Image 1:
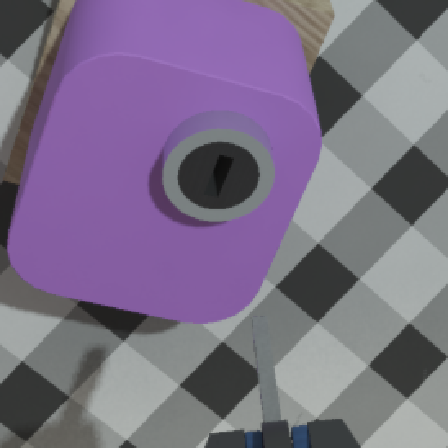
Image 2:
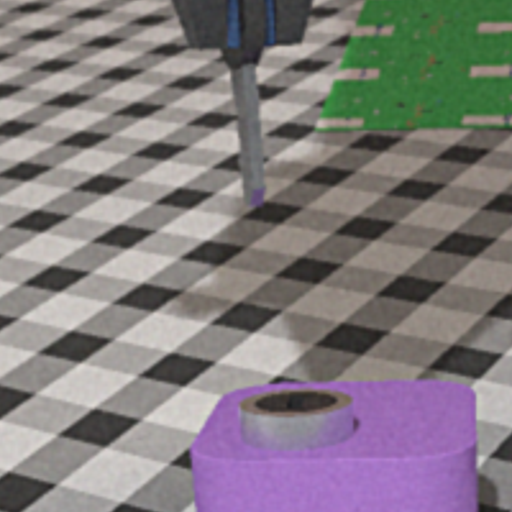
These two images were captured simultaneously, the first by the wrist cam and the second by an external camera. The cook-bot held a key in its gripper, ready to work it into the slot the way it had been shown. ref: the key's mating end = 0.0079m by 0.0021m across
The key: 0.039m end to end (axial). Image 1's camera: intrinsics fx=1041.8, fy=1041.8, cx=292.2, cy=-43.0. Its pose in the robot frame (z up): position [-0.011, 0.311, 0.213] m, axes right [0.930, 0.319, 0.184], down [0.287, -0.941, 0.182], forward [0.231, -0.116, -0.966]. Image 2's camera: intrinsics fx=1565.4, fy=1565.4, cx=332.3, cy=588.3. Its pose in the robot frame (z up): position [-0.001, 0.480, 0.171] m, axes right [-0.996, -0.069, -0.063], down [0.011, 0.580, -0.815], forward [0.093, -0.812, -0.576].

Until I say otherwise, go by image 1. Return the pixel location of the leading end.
(259, 322)

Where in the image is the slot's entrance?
(218, 176)

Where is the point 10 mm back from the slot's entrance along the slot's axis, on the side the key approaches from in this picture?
(221, 213)

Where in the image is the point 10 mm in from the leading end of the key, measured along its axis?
(266, 376)

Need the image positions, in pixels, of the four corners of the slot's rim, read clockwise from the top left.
(219, 154), (234, 158), (217, 197), (203, 193)

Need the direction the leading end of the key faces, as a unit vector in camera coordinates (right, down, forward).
[-0.12, -0.41, 0.90]

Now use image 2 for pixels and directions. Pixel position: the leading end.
(254, 205)

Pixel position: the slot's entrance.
(295, 402)

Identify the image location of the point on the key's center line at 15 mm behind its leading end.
(245, 107)

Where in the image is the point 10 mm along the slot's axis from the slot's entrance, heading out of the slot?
(292, 342)

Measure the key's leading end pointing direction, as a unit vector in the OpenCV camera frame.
[0.07, 0.93, 0.36]

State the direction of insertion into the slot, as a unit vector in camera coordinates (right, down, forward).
[0.04, 0.93, 0.36]

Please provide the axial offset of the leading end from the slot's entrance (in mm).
32.1

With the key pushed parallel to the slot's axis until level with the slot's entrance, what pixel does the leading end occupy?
(265, 402)

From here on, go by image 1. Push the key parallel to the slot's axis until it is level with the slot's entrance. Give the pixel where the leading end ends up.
(245, 185)

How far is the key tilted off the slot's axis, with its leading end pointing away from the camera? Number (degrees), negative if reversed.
0

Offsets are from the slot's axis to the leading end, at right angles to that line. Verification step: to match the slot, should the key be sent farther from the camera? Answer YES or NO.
NO

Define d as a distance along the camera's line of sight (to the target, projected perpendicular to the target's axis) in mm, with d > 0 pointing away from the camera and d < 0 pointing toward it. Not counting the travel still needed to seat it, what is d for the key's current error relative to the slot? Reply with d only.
2.5

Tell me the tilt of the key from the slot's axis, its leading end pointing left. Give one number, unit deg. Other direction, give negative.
1

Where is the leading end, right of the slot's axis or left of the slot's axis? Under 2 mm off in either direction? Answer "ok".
right

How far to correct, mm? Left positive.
4.5 mm

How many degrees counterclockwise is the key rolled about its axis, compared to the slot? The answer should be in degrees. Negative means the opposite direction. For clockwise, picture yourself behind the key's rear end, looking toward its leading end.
24
